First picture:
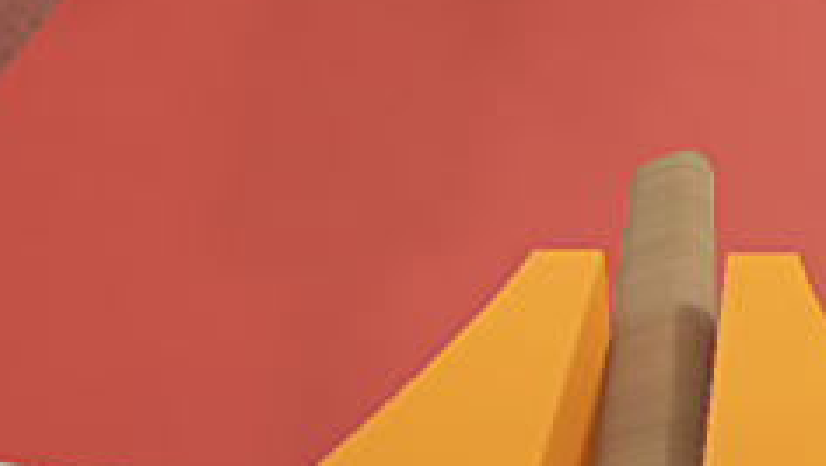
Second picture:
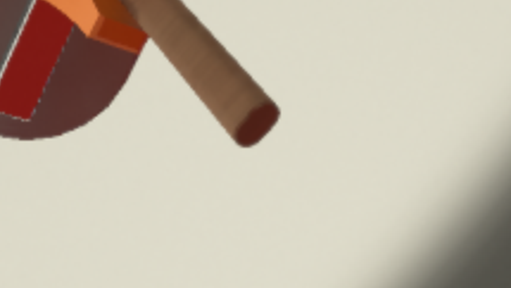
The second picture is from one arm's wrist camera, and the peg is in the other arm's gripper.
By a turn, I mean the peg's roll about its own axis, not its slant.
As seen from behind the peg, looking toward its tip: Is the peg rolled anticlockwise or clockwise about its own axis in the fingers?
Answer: anticlockwise
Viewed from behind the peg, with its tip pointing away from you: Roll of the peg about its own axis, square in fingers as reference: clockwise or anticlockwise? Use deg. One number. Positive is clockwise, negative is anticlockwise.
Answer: -19
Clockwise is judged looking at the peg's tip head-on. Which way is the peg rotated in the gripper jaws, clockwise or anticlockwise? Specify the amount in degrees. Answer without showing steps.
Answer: clockwise, 19 deg
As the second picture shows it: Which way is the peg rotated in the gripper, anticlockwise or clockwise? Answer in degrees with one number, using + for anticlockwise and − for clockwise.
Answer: -19
